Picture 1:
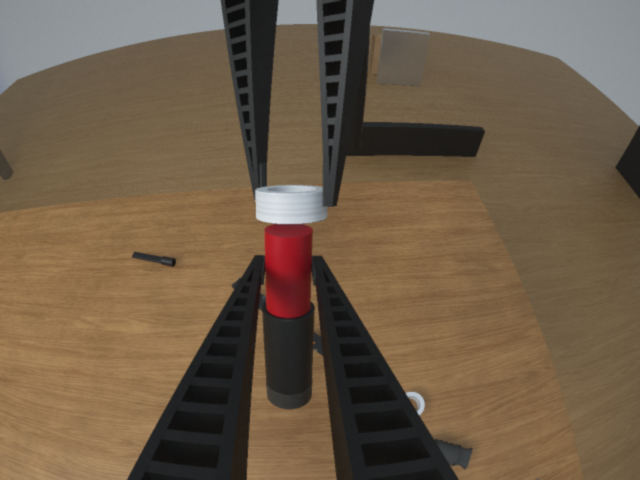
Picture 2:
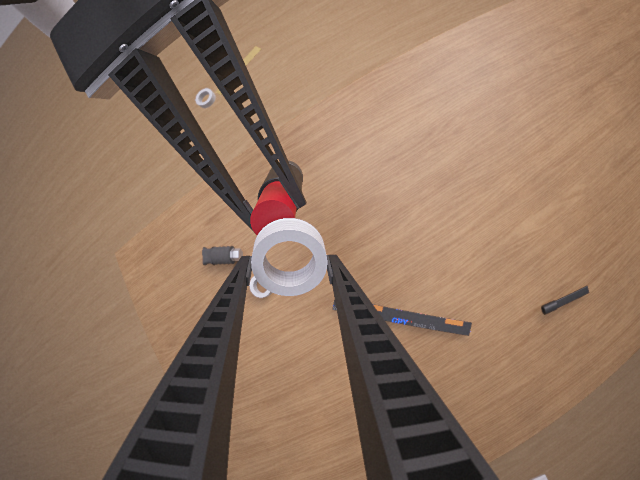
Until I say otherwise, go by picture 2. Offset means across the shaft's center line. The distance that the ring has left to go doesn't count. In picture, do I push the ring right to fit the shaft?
No

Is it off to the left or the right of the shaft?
right

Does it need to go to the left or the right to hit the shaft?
left

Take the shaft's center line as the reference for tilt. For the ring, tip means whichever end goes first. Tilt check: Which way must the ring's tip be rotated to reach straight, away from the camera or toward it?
The tip must be rotated 2° away from the camera.

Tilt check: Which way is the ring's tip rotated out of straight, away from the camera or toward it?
The tip is rotated 2° toward the camera.

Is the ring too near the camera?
No

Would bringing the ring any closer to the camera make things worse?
No

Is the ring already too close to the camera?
No

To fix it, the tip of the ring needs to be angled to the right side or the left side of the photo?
It needs to be angled to the right side.

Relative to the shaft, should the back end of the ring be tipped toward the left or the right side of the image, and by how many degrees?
Toward the left side, 4 degrees

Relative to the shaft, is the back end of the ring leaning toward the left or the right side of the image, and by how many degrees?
Toward the right side, 4 degrees
